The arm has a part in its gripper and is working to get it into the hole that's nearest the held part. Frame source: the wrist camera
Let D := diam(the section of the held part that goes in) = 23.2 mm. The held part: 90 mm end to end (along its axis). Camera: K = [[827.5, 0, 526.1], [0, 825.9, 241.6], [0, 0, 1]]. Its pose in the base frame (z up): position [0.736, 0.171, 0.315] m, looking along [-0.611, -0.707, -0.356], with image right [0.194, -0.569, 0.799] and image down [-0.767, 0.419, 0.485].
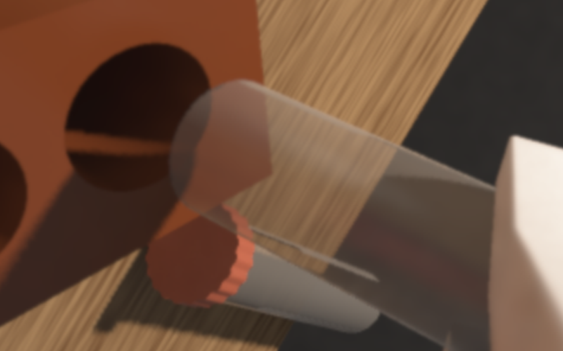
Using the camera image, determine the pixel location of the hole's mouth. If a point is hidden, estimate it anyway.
(143, 119)

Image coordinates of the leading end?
(225, 146)

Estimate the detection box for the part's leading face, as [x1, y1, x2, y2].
[171, 85, 273, 205]

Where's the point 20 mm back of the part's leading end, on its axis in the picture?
(316, 191)

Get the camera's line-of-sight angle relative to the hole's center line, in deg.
44

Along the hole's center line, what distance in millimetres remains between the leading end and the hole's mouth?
12 mm

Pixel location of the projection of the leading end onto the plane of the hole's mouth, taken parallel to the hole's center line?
(176, 114)

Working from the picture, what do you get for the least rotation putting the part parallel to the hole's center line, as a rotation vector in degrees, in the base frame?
[-3, -6, 0]

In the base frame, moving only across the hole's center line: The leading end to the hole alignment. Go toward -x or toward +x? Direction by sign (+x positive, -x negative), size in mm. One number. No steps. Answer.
1

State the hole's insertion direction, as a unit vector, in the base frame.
[0.00, 0.00, -1.00]

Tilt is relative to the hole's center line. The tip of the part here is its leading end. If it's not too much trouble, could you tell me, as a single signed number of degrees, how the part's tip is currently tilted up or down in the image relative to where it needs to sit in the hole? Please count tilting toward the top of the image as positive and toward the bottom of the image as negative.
-6°

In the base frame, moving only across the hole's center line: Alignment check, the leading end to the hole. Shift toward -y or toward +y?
+y

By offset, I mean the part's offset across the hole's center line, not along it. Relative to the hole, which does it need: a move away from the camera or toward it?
toward

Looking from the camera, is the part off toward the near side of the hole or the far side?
Far side

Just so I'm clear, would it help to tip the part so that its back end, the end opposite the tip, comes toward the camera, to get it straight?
No

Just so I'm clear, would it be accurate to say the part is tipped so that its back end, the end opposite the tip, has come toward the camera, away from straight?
Yes

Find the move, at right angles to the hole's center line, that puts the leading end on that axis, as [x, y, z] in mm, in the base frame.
[1.2, 6.1, 0.0]

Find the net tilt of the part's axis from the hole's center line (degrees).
6
